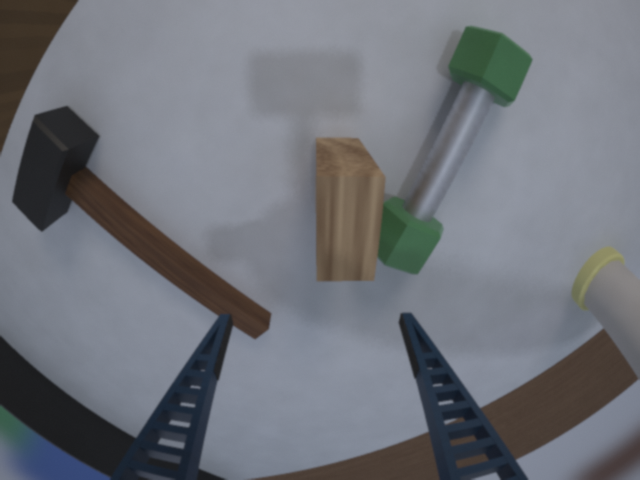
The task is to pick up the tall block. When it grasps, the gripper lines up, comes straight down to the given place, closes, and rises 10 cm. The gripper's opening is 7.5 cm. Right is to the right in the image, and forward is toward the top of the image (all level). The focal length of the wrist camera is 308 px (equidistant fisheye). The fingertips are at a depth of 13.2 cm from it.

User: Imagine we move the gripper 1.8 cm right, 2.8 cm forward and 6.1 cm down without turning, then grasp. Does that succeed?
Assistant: Yes.

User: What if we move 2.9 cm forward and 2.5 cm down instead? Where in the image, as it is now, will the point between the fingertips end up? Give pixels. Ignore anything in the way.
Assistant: [315, 234]

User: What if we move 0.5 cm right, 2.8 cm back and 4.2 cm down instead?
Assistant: [323, 304]

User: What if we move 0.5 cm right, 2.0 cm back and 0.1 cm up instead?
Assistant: [327, 350]

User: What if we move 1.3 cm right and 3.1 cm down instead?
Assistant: [341, 277]

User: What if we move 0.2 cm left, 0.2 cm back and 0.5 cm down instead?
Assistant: [310, 316]

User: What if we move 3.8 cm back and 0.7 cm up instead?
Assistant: [316, 381]

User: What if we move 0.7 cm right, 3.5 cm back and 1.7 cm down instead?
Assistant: [329, 342]

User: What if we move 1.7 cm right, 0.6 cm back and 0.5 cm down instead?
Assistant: [352, 321]
